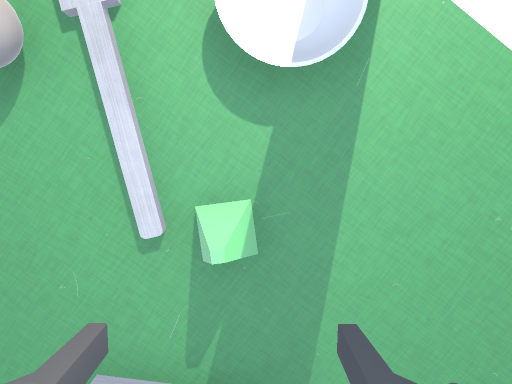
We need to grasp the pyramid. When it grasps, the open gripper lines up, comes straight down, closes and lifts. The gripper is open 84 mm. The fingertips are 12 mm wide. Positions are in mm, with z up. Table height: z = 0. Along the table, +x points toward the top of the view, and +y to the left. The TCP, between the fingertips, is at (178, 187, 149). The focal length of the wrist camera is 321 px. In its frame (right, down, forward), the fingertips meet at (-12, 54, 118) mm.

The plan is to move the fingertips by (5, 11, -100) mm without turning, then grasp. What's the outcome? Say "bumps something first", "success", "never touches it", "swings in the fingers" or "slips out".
success

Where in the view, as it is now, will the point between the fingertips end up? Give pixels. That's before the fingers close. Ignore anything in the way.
(219, 246)

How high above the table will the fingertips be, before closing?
50 mm

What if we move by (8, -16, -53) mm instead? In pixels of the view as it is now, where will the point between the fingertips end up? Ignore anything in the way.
(262, 267)

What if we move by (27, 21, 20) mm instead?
(145, 292)

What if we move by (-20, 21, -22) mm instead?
(179, 352)

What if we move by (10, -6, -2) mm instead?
(238, 309)
